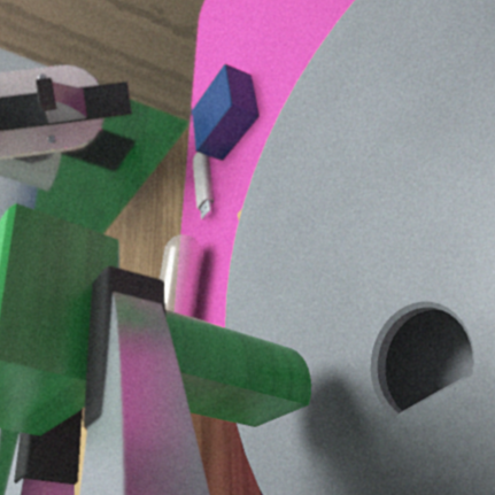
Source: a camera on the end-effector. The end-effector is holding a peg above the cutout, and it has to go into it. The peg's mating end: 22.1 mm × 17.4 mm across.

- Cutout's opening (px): [417, 361]
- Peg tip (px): [277, 391]
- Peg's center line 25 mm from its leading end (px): [194, 369]
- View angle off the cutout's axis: 42°
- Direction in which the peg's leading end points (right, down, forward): [0.85, 0.30, 0.43]

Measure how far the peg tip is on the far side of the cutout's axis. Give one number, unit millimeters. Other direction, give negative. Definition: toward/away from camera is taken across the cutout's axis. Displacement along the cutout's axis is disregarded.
28

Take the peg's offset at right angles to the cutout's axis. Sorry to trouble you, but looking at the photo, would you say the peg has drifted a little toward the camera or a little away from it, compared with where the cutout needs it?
away

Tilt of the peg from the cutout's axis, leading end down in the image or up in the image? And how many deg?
2° down

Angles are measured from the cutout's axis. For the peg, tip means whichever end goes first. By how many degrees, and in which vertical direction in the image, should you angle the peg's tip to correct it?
2° up

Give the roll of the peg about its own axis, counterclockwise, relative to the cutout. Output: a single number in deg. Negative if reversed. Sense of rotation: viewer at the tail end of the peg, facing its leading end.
-6

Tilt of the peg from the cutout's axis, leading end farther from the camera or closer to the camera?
Farther
